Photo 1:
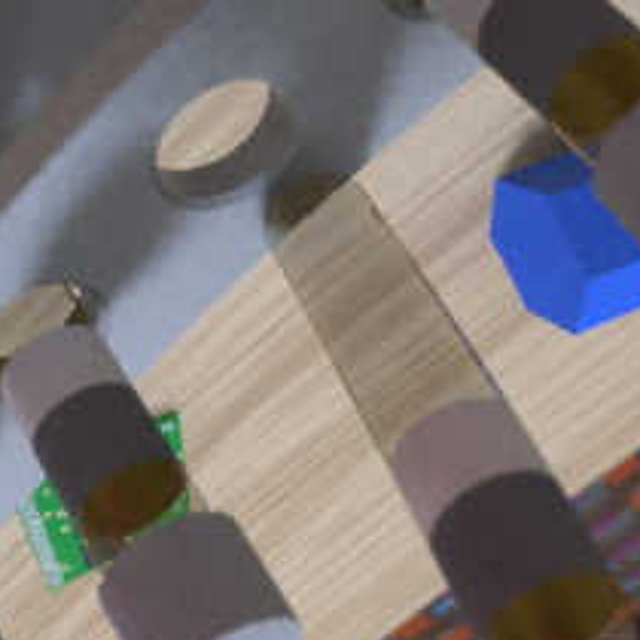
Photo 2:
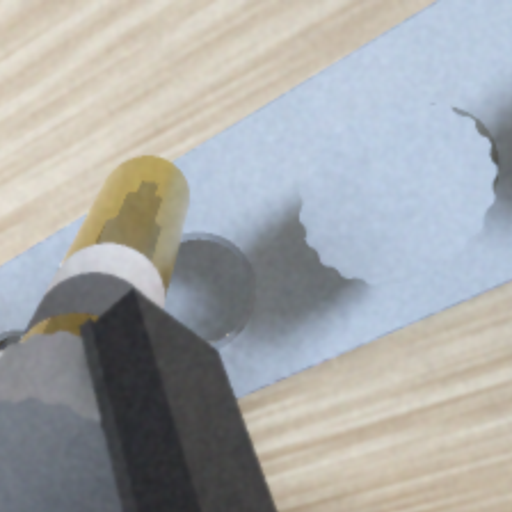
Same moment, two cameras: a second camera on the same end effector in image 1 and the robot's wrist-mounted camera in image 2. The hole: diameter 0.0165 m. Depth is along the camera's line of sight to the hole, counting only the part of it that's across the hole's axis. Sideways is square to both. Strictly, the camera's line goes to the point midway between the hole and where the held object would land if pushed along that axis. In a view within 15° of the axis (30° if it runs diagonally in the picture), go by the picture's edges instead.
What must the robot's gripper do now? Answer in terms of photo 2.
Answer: Swing the held object's back end 10° left and 12° up in the image, pivoting on its tip. Move the held object 8.2 mm right and 13.8 mm down in the image. Then push it straight in.
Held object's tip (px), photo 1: (315, 215)
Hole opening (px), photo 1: (231, 146)
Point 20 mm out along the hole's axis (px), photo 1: (322, 255)
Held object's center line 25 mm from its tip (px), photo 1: (389, 335)
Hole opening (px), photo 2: (192, 295)
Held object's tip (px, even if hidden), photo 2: (144, 200)
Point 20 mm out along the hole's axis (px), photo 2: (159, 313)
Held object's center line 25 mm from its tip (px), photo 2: (124, 252)
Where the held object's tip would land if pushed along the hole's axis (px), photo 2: (149, 199)
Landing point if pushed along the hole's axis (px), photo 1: (303, 201)
